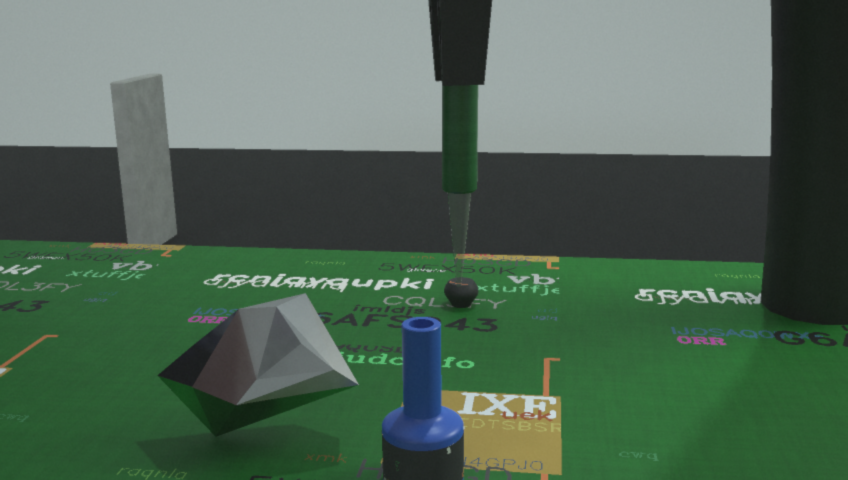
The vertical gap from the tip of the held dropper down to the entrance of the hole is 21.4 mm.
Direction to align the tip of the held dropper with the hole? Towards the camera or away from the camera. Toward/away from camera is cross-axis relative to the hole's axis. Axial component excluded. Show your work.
Tip at (458, 286), hole at (421, 323)
Gap along the axis ≈ 21.4 mm
Pushed straight in, it lands at (458, 334)
Its miss has a component of 10.7 px towards the camera
Scale that way ≈ 0.88 px/mm
Offset = 10.7 / 0.88 = 12.2 mm
Answer: away
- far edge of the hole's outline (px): (421, 319)
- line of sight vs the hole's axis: 68°
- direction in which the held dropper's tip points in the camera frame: [0.01, 0.96, 0.28]
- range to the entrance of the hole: 38.3 cm
